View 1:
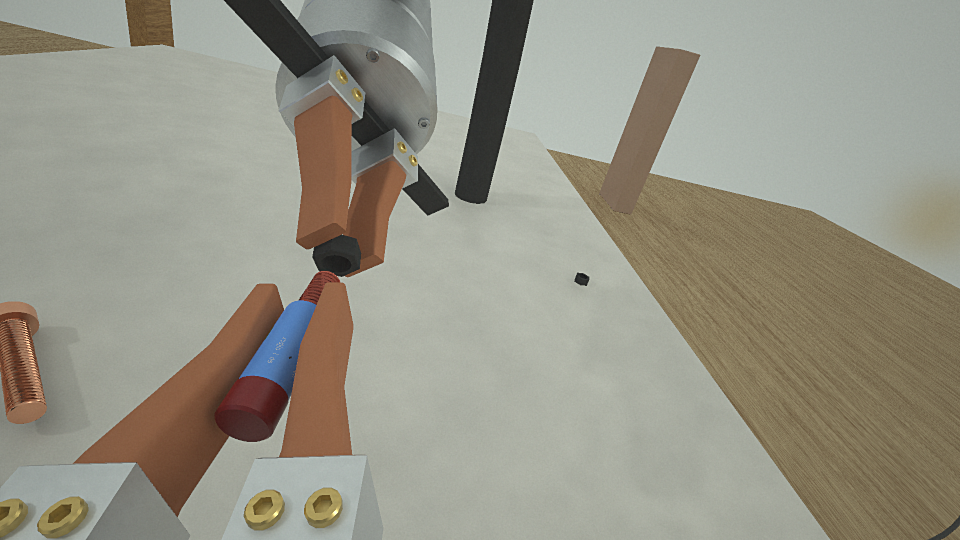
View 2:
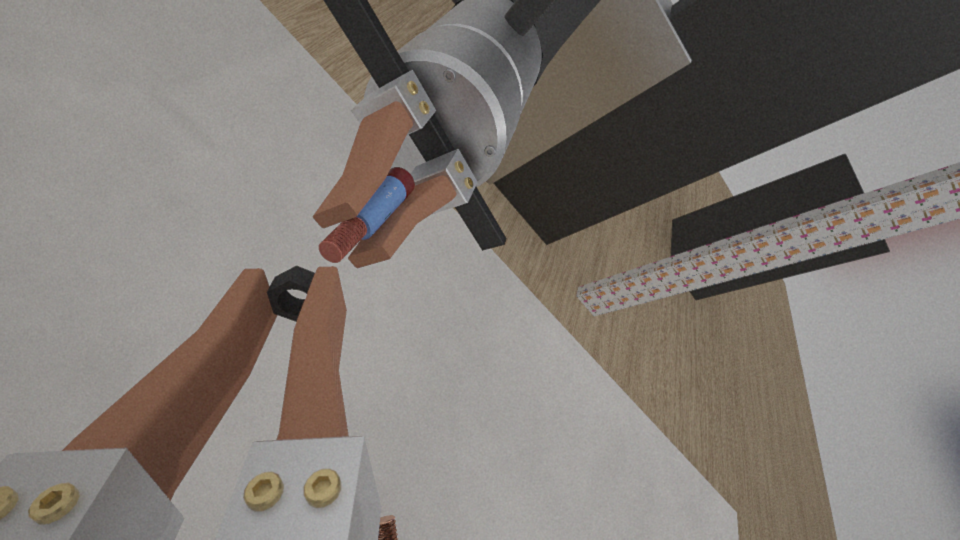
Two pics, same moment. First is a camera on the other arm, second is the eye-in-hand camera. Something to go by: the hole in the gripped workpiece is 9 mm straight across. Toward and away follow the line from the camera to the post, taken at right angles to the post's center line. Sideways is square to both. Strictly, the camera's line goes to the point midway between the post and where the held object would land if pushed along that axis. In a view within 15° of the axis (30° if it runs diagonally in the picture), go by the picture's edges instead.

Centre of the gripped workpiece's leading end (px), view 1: (336, 264)
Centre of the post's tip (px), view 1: (327, 281)
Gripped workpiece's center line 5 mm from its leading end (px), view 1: (338, 251)
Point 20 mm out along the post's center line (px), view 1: (348, 245)
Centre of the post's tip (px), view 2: (329, 252)
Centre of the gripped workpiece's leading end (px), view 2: (302, 286)
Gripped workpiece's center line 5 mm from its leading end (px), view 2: (297, 298)
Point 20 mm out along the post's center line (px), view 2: (285, 297)
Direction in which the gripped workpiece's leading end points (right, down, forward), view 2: [-0.06, -0.59, 0.81]
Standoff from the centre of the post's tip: 12.5 mm
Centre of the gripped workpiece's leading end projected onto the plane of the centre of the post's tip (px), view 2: (328, 260)
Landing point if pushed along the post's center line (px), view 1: (322, 288)
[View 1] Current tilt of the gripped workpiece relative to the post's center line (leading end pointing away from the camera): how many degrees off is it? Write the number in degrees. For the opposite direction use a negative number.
12.2
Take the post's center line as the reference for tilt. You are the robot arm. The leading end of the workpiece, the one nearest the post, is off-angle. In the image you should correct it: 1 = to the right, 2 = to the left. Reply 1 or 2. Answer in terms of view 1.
2
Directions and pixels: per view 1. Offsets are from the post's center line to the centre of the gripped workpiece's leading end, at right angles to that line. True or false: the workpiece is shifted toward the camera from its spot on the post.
False
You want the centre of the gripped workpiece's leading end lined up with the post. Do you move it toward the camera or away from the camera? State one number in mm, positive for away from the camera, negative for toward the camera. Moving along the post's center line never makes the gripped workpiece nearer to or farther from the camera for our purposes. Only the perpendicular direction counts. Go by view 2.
-2.9
